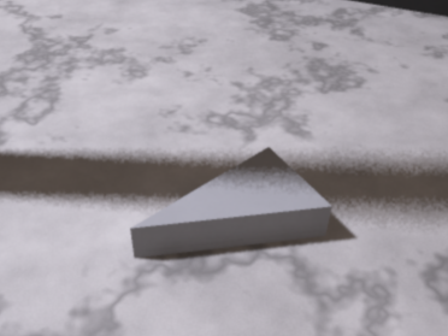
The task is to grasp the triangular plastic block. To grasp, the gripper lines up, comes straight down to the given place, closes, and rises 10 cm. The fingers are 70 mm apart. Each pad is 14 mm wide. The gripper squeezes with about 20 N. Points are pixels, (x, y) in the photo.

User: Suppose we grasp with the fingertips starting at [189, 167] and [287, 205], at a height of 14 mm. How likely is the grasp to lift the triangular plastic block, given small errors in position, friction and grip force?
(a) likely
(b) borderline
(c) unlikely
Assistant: c
